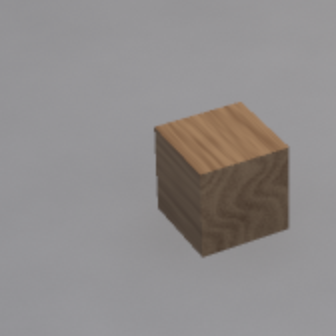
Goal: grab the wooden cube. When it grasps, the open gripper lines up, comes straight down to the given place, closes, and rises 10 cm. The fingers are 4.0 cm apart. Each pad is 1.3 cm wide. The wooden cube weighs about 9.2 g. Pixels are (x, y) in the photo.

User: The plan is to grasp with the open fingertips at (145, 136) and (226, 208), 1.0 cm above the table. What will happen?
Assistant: A finger hits the wooden cube on the way in.
